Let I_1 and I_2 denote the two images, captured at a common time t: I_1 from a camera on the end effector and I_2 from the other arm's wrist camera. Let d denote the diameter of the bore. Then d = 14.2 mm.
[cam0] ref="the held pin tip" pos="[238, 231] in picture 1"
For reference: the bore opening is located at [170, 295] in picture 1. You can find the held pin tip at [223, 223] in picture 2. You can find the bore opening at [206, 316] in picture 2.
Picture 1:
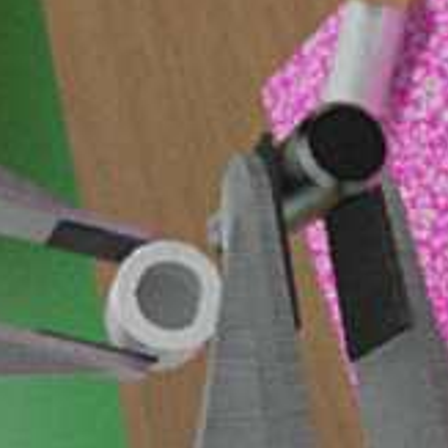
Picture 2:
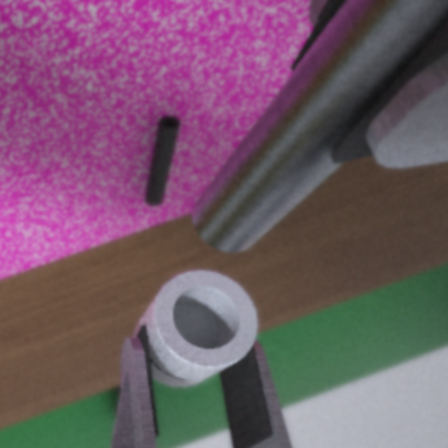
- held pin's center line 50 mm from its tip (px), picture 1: [338, 150]
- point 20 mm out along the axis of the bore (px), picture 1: [187, 269]
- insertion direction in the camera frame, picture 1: [-0.01, 0.42, 0.91]
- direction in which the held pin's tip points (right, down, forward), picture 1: [-0.01, 0.32, 0.95]
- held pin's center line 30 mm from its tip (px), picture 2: [355, 78]
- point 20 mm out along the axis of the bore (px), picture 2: [244, 281]
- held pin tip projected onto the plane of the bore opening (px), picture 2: [174, 287]
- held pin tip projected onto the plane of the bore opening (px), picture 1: [207, 272]

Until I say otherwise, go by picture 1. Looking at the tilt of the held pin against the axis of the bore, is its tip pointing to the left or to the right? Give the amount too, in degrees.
left, 0.5 degrees

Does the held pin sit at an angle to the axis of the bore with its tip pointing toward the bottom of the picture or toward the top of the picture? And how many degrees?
up, 5.9 degrees

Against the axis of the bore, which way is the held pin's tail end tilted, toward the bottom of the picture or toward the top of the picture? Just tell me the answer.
down

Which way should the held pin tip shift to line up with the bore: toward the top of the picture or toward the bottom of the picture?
down

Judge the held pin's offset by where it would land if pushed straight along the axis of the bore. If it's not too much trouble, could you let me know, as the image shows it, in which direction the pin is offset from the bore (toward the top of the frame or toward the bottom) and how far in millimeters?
Toward the top of the frame, 5 mm

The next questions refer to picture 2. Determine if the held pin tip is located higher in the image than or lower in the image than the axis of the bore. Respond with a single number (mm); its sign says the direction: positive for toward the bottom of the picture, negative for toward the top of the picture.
-7

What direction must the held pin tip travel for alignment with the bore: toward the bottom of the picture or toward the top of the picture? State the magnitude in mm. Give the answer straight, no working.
down, 7 mm
